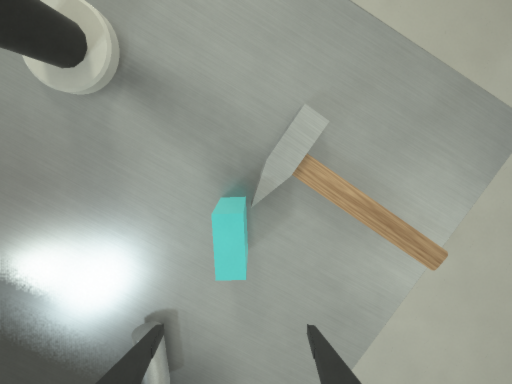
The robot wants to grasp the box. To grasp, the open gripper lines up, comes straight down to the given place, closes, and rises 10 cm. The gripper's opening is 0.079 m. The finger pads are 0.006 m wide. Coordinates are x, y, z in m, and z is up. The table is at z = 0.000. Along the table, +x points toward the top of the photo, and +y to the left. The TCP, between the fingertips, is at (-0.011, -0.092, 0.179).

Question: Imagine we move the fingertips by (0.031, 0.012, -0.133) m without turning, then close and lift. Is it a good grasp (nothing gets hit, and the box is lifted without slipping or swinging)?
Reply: Yes
